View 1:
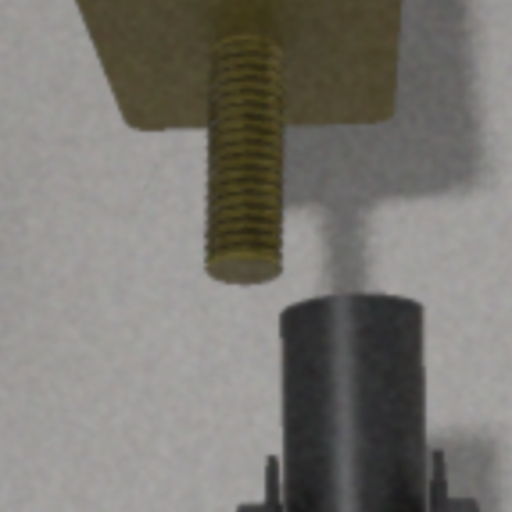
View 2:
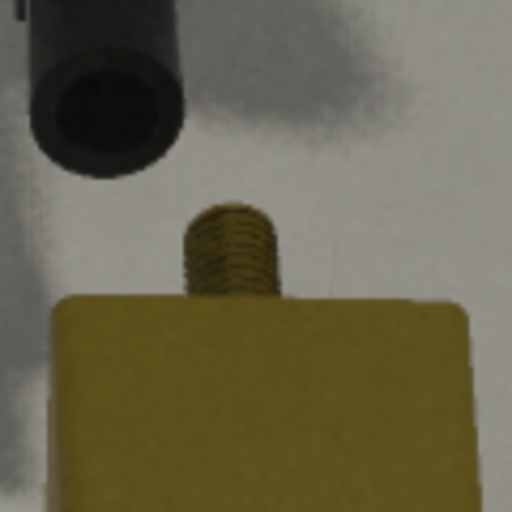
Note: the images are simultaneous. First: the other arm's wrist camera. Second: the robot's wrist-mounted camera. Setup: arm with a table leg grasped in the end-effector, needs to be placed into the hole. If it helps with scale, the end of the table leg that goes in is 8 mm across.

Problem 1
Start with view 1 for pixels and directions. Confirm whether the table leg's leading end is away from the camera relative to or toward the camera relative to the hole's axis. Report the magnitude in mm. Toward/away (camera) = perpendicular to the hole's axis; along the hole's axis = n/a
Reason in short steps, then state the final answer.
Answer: View 1: tip at (243, 272), hole at (351, 313)
View 2: tip at (229, 235), hole at (107, 114)
Let g be the gap along the axis, d the offset away from view 1's camera, and s the offset to the right in view 1
s ≈ -10.1 mm
In view 1 it looks 4.4 mm out along the axis: 0.97 g - 0.25 d - 0.01 s = 4.4
In view 2 it looks 10.6 mm out along the axis: 0.58 g + 0.82 d - 0.03 s = 10.6
Solving: g = 6.5 mm, d = 8.0 mm
Answer: Away, 8.0 mm
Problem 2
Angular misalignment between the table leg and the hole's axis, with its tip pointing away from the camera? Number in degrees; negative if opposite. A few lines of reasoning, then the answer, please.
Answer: Tip at (243, 272)
20 mm back along its center line: (246, 79)
If it were straight, that would be at (239, 72)
The difference has a component of 6.6 px away from the camera
At about 4.66 px/mm, that's 6.6 / 4.66 = 1.4 mm
Its tail end leans asin(1.4 / 20) = 4° that way, so its tip points toward the camera
Answer: -4
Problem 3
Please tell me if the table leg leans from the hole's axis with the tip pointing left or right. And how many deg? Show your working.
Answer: Tip at (243, 272)
20 mm back along its center line: (246, 79)
If it were straight, that would be at (239, 72)
The difference has a component of 6.2 px right
At about 10.07 px/mm, that's 6.2 / 10.07 = 0.6 mm
Its tail end leans asin(0.6 / 20) = 2° that way, so its tip points left
Answer: Left, 2°
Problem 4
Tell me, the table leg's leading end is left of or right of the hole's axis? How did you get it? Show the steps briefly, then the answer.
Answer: Tip at (243, 272), hole at (351, 313)
Gap along the axis ≈ 6.5 mm
Pushed straight in, it lands at (245, 337)
Its miss has a component of 106.7 px left
Scale that way ≈ 10.59 px/mm
Offset = 106.7 / 10.59 = 10.1 mm
Answer: Left
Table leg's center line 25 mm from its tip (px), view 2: (242, 461)
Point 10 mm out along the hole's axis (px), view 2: (111, 189)
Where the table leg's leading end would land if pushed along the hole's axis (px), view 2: (224, 188)
